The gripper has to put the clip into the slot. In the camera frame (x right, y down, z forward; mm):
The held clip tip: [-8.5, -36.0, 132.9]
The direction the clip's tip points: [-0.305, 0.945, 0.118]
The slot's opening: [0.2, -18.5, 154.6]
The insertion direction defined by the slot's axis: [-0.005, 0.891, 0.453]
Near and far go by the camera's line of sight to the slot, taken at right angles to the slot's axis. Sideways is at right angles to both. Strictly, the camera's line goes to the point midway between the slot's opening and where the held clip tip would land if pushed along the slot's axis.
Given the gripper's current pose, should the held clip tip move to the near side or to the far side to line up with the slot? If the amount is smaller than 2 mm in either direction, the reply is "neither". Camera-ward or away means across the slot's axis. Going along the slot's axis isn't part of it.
Far side
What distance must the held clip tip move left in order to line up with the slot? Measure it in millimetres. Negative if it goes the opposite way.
-9.1
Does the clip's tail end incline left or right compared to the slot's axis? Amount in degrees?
Right, 18°
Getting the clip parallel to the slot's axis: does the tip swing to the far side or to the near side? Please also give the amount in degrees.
Far side, 19°
